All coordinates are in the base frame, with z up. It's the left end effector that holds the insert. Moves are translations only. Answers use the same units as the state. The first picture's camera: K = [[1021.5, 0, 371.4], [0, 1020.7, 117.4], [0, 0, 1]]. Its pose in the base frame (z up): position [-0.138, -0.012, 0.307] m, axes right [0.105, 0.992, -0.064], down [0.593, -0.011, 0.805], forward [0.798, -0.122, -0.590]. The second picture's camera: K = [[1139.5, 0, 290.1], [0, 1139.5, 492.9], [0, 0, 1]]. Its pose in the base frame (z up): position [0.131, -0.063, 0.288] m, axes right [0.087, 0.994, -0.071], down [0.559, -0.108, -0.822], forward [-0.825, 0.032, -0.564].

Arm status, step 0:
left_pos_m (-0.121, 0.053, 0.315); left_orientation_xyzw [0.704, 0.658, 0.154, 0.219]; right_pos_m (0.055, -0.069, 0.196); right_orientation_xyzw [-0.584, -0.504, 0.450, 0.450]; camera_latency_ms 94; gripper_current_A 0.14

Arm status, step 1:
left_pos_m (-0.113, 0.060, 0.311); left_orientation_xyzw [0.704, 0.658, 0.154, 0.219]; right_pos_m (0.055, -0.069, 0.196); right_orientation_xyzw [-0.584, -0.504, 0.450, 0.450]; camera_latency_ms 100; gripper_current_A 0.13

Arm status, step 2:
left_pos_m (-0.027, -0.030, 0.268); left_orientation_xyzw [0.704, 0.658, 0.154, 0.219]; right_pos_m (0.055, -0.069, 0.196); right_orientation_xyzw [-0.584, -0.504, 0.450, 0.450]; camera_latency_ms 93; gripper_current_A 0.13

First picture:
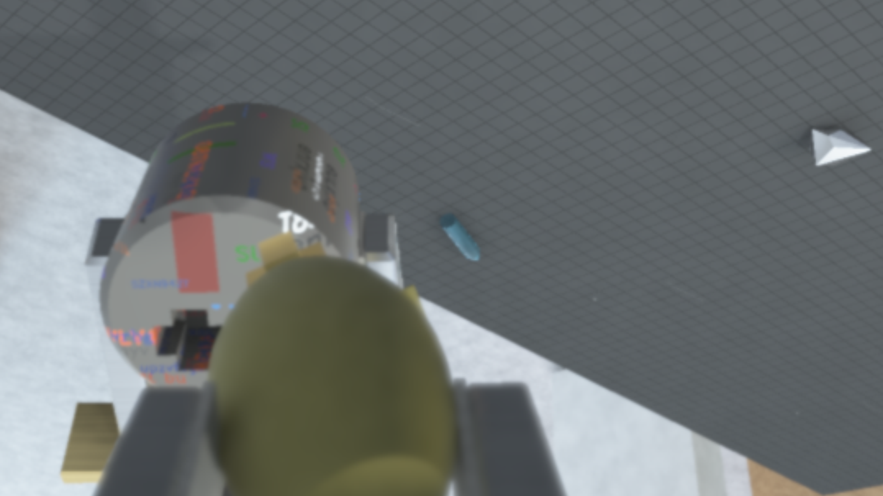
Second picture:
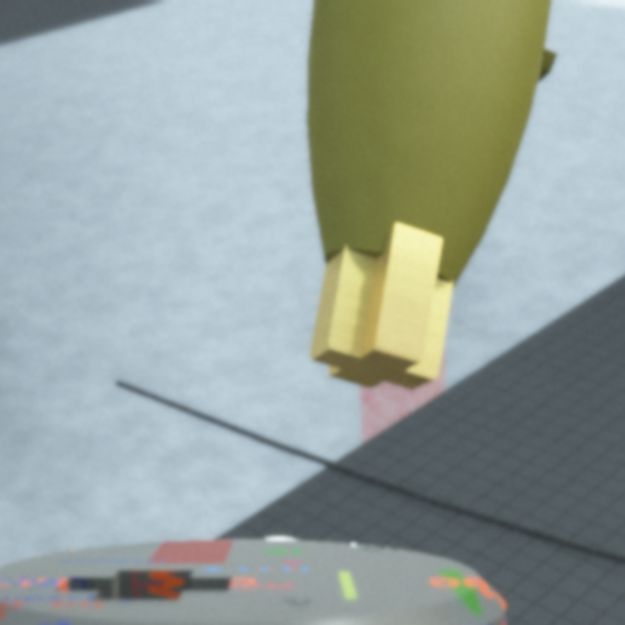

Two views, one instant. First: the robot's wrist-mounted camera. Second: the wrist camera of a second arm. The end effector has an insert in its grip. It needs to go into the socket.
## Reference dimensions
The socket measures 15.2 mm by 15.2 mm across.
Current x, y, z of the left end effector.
(-0.027, -0.030, 0.268)
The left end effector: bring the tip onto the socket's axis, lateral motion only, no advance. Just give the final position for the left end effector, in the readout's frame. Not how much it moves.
(-0.004, -0.054, 0.284)
